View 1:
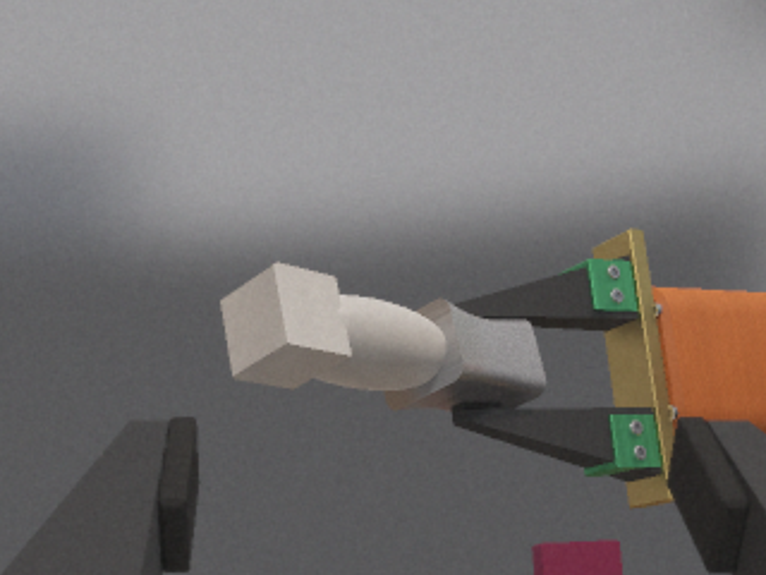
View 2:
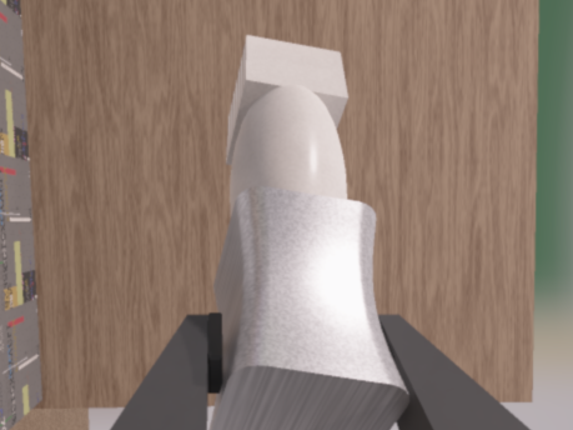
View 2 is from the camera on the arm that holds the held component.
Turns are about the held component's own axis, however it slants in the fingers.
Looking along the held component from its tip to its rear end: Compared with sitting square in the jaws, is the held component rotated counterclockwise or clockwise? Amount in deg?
Counterclockwise, 10°
